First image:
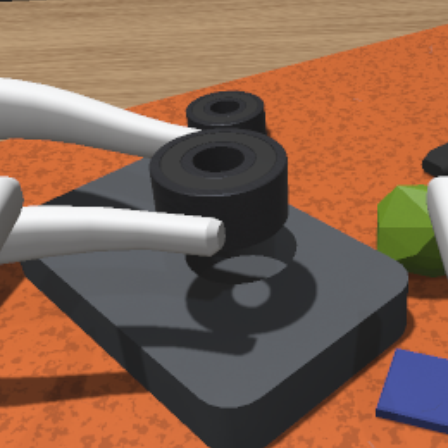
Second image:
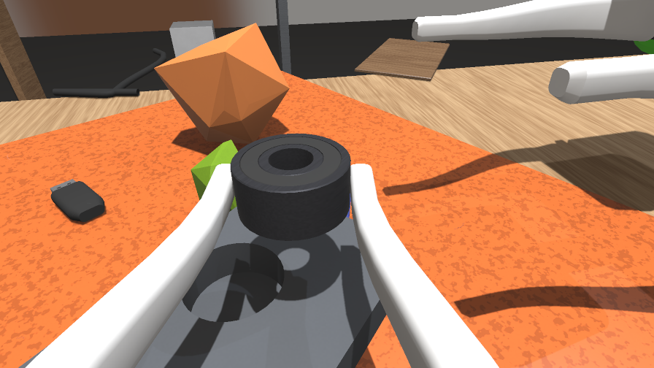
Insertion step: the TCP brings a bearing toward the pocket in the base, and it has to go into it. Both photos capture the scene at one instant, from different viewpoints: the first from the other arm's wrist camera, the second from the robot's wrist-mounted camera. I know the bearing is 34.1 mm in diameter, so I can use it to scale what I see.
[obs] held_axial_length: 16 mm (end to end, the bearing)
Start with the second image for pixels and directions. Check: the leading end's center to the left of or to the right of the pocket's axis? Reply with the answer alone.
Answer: Right
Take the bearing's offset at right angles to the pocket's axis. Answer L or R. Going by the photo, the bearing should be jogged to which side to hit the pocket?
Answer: L
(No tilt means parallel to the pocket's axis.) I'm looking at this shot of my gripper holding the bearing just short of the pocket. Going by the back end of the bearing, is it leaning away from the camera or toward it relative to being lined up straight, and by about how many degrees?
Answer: Away from the camera, 2°
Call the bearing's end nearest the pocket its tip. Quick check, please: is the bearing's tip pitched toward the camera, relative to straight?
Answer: Yes
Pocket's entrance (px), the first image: (240, 248)
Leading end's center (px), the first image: (223, 212)
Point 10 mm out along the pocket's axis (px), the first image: (237, 221)
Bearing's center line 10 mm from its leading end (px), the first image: (220, 179)
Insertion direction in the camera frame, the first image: [0.06, 0.83, 0.56]
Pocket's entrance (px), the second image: (233, 278)
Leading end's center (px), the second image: (294, 203)
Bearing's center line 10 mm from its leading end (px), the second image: (292, 176)
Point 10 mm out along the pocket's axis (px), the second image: (229, 257)
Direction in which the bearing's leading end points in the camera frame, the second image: [0.01, 0.84, 0.54]
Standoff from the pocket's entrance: 28.1 mm
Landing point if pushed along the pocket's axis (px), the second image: (298, 267)
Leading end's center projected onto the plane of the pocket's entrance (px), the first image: (234, 295)
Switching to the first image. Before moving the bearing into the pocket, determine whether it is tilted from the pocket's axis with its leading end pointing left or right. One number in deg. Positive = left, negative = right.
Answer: 2
